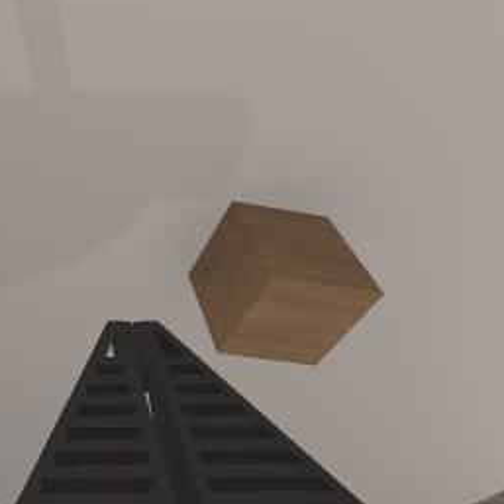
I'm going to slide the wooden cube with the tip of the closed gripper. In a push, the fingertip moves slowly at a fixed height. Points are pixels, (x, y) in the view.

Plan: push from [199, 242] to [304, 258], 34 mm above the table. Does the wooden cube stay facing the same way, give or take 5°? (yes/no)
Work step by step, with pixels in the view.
In the view, it goes mostly right.
The center of mass is at [274, 283]. Projected to the push's height, it's at [279, 293].
The push's line passes above the center of mass.
Pushing right, above the center of mass, turns it clockwise.
Answer: no
